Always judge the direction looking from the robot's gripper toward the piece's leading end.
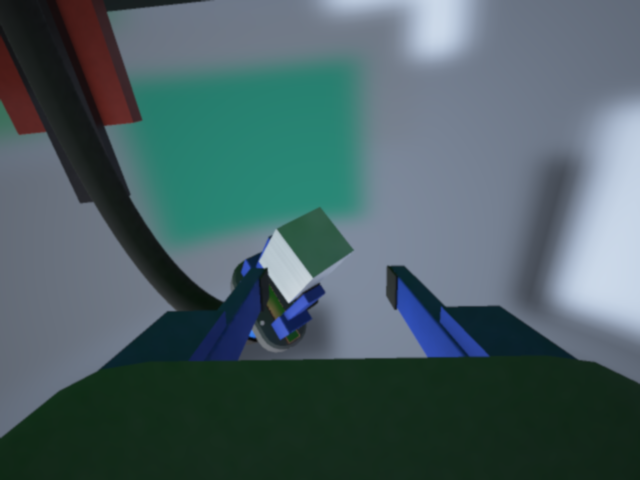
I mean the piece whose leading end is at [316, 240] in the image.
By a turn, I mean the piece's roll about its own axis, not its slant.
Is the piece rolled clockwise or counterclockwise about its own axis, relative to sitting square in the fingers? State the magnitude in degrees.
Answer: clockwise, 4°
